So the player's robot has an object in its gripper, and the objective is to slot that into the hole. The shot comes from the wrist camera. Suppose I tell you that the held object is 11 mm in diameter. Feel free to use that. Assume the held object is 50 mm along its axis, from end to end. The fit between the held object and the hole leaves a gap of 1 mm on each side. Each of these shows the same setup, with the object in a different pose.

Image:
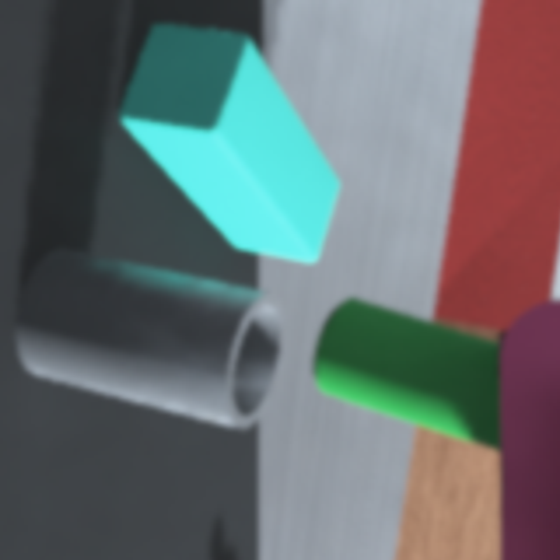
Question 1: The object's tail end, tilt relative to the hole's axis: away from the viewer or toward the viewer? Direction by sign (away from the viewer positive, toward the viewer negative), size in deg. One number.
-3

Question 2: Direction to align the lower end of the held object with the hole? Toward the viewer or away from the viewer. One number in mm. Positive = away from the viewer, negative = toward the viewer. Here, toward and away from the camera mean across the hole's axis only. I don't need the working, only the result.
2

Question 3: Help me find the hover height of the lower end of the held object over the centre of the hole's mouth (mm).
9

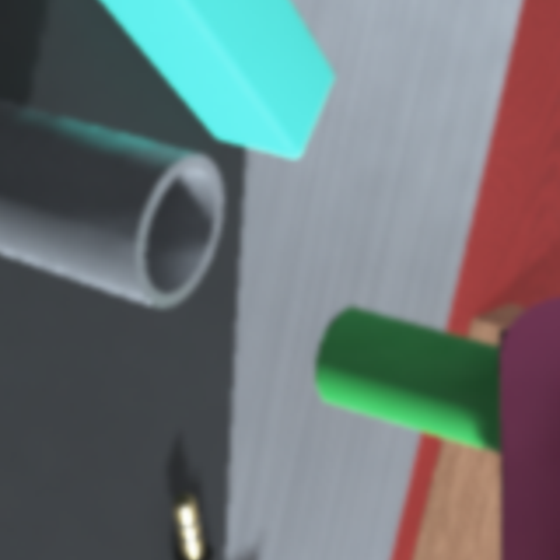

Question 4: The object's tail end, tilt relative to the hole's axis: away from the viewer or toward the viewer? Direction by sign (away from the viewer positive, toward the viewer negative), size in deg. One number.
-2

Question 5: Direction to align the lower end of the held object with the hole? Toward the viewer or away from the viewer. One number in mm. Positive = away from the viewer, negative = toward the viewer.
-21

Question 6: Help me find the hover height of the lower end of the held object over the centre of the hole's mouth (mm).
11

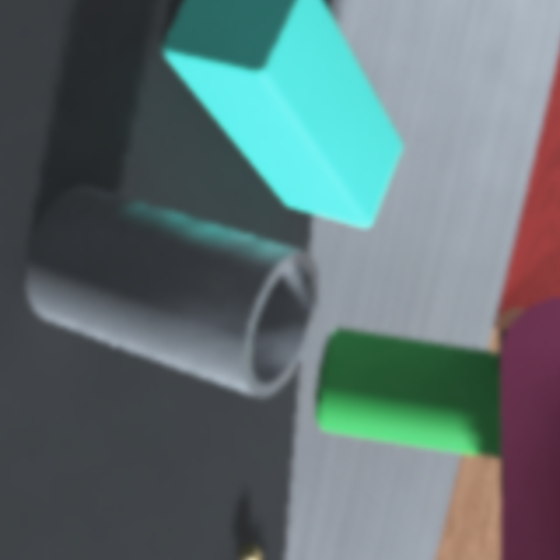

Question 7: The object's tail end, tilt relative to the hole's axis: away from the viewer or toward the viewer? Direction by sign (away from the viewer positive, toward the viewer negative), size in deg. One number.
13

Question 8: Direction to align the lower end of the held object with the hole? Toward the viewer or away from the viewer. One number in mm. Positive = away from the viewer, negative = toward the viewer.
-5

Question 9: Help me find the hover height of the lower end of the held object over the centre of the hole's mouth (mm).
4

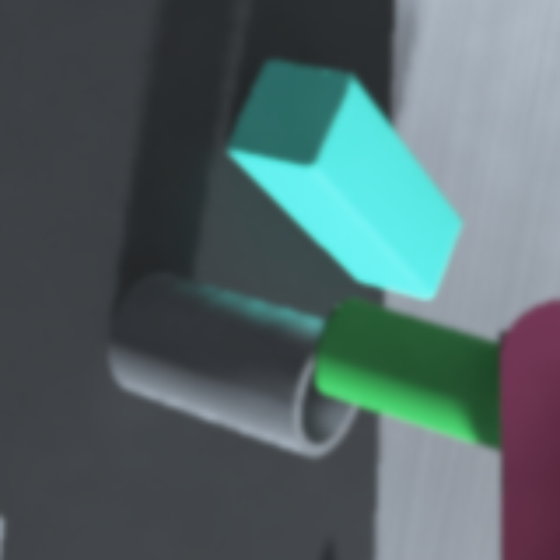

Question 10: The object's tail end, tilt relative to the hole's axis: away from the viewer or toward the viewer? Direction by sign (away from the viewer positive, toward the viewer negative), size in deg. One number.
7

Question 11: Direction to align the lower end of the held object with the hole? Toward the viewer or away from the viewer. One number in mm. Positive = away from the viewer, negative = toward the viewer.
9

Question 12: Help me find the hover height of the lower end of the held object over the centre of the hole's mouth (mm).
3

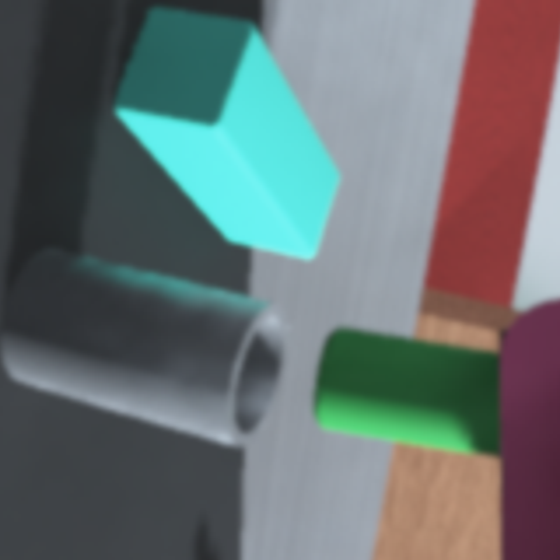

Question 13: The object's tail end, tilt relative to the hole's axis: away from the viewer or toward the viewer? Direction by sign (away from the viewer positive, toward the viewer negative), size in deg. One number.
6

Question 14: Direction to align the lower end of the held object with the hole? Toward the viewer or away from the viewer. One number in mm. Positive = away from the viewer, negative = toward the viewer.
-1

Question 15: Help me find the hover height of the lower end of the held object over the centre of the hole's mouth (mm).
7

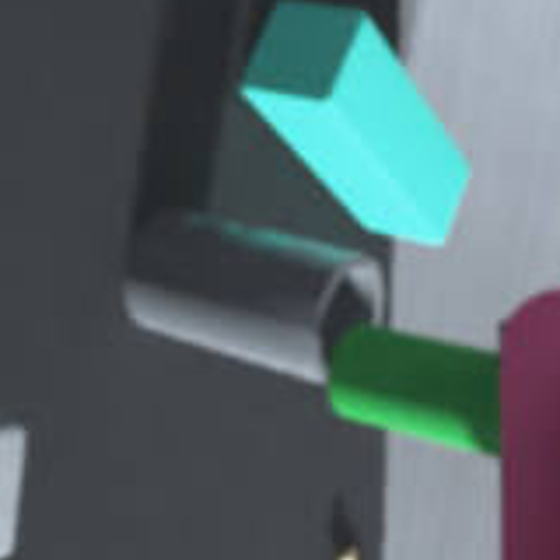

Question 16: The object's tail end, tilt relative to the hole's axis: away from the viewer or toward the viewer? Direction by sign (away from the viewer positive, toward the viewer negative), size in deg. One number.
-9

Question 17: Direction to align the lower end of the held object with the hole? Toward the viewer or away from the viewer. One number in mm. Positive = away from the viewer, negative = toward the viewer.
1

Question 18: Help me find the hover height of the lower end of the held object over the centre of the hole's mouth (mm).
3

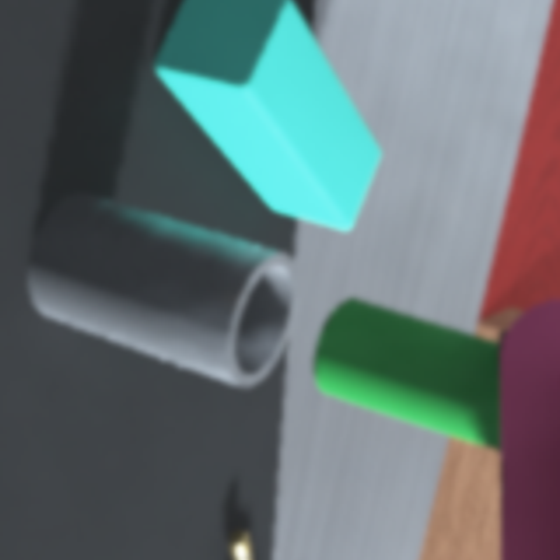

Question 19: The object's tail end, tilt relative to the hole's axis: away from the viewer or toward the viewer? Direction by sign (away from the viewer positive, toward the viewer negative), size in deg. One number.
0

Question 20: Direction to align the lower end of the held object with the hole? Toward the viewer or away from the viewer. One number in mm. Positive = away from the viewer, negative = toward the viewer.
0

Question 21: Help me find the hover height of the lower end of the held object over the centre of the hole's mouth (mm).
9

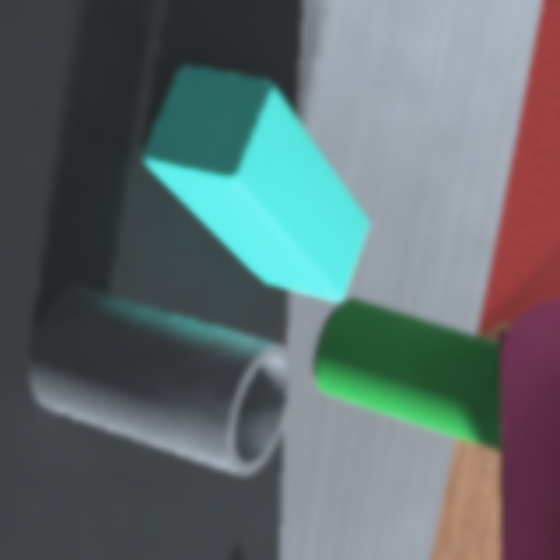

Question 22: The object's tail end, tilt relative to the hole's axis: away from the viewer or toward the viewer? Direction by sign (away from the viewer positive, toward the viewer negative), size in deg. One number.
0

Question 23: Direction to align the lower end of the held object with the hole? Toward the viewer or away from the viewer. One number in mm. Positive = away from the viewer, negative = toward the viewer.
5

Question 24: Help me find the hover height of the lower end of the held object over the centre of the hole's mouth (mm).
8
